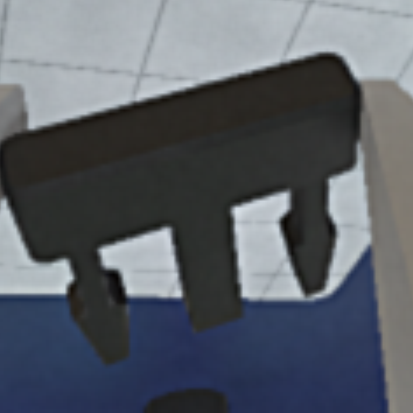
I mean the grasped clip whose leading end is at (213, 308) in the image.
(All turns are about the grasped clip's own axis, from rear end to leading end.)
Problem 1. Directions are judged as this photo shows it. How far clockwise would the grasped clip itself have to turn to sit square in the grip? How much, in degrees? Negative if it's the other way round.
19
